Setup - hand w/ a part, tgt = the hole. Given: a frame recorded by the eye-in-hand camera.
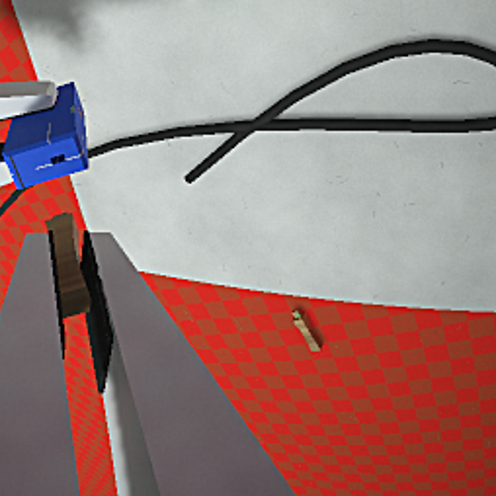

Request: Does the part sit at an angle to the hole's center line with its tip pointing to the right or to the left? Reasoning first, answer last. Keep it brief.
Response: Tip at [60, 217]
30 mm back along its center line: [72, 292]
If it were straight, that would be at [58, 296]
The difference has a component of 14.0 px to the right
At about 5.05 px/mm, that's 14.0 / 5.05 = 2.8 mm
Its tail end leans asin(2.8 / 30) = 5° that way, so its tip points to the left
=> Left
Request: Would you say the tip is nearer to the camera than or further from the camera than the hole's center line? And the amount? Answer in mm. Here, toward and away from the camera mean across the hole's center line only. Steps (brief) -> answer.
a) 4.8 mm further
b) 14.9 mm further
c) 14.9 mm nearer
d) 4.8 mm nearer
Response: Tip at [60, 217], hole at [58, 159]
Gap along the axis ≈ 23.2 mm
Pushed straight in, it lands at [61, 174]
Its miss has a component of 15.0 px further from the camera
Scale that way ≈ 3.11 px/mm
Offset = 15.0 / 3.11 = 4.8 mm
=> a
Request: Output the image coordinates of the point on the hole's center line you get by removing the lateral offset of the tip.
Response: [56, 200]
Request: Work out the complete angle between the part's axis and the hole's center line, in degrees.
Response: 6 degrees
